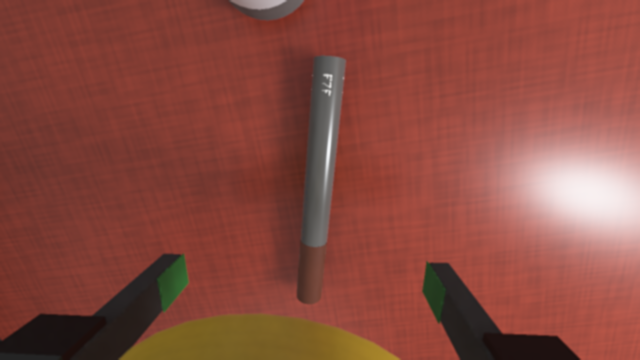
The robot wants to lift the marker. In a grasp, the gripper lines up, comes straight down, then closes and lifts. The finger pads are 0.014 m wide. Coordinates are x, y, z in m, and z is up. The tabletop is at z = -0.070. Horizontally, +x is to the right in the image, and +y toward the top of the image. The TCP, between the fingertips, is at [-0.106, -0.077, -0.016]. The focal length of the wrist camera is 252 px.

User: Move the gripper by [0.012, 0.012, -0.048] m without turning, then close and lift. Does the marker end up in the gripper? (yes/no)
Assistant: yes

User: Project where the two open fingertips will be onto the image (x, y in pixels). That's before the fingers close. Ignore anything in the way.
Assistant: [248, 201] and [418, 206]

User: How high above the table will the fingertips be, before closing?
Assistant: 0.006 m

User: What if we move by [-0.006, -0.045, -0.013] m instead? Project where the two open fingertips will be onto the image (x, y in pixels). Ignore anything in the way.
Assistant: [201, 327] and [393, 336]

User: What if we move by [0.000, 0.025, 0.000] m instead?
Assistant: [177, 214] and [431, 221]
